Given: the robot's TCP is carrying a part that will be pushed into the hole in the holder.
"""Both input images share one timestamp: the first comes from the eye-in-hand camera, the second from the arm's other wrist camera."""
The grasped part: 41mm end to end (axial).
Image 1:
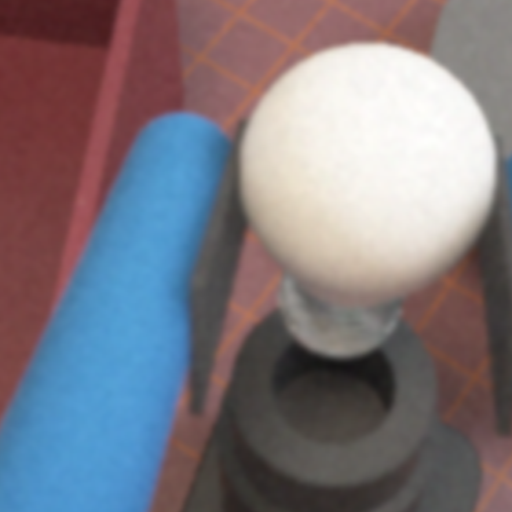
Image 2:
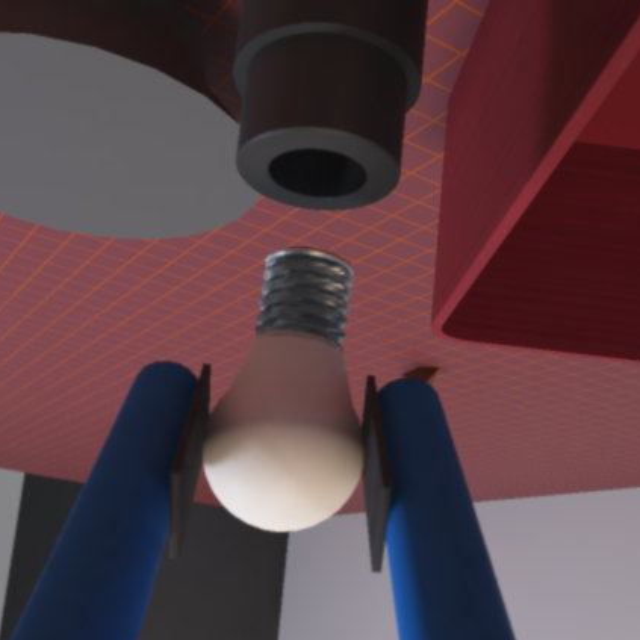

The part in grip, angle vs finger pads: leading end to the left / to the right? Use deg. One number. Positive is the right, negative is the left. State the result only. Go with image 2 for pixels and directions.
4

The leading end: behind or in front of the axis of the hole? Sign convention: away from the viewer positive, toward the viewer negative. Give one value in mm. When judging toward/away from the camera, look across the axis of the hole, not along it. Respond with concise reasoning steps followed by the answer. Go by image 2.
Image 2: leading end at (310, 264), hole at (317, 174)
Image 1: leading end at (339, 302), hole at (333, 385)
Let g be the gap along the axis, d the offset away from image 2's camera, and s the offset to the right in image 2
s ≈ 0.4 mm
In image 2 it looks 13.2 mm out along the axis: 0.89 g + 0.46 d = 13.2
In image 1 it looks 9.3 mm out along the axis: 0.36 g + 0.93 d - 0.05 s = 9.3
Solving: g = 12.1 mm, d = 5.4 mm
Answer: 5.4

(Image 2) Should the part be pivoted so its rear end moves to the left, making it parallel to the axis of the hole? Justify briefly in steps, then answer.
Leading end at (310, 264)
30 mm back along its center line: (282, 454)
If it were straight, that would be at (290, 455)
The difference has a component of 7.9 px to the left
At about 6.79 px/mm, that's 7.9 / 6.79 = 1.2 mm
Its rear end leans asin(1.2 / 30) = 2° that way, so its leading end points to the right
Answer: no

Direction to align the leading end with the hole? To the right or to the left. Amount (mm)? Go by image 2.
left, 0.4 mm

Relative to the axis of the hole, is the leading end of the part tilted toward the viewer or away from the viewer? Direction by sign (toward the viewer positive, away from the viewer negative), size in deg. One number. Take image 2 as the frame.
0
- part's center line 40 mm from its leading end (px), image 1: (380, 112)
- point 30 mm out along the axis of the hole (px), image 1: (348, 276)
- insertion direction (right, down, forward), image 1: [-0.07, 0.44, 0.89]
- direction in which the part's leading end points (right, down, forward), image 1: [-0.11, 0.44, 0.89]
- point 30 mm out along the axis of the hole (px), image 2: (297, 366)
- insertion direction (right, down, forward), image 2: [0.10, -0.98, 0.18]
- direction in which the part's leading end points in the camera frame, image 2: [0.14, -0.97, 0.18]
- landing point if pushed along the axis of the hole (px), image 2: (317, 191)
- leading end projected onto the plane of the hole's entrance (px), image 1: (334, 343)
